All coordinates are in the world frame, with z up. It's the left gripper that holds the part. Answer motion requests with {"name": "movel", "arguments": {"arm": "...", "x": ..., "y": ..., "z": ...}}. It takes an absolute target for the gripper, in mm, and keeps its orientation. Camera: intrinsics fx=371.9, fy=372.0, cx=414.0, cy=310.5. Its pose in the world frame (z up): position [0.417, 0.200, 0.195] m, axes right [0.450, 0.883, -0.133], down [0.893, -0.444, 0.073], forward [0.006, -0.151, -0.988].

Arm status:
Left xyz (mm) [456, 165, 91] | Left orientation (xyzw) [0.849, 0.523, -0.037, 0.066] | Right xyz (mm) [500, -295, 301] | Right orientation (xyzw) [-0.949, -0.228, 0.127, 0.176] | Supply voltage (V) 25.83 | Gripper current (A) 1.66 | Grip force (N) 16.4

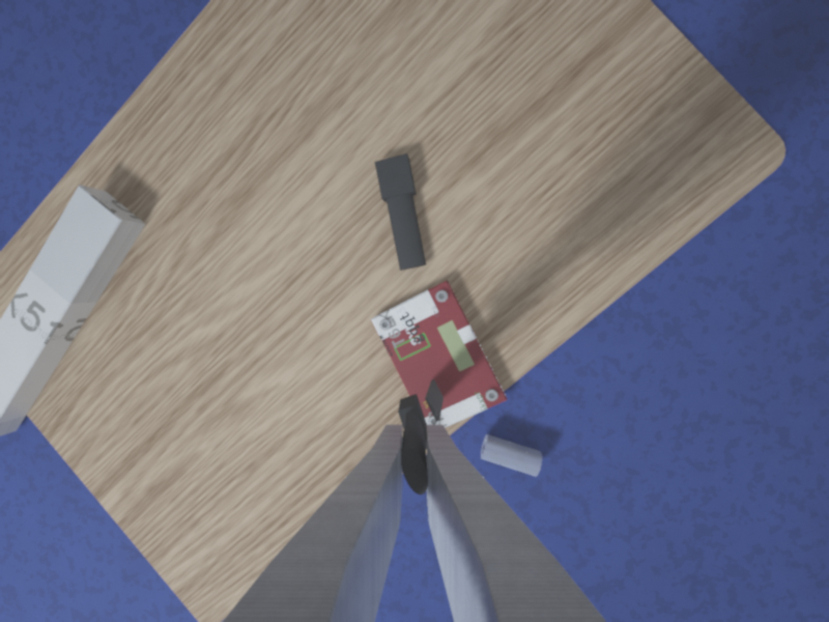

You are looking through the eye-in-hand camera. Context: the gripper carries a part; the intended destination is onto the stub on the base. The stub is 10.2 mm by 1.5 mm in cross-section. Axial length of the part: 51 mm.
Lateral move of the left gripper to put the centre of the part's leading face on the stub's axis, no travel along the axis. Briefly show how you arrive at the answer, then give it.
Now at [456, 165, 91]
Move by [1, 7, 0]
x: 456 + 1 = 457
y: 165 + 7 = 172
z: 91 + 0 = 91
So: {"name": "movel", "arguments": {"arm": "left", "x": 457, "y": 172, "z": 91}}
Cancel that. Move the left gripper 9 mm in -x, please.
{"name": "movel", "arguments": {"arm": "left", "x": 447, "y": 165, "z": 91}}
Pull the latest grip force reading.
16.4 N
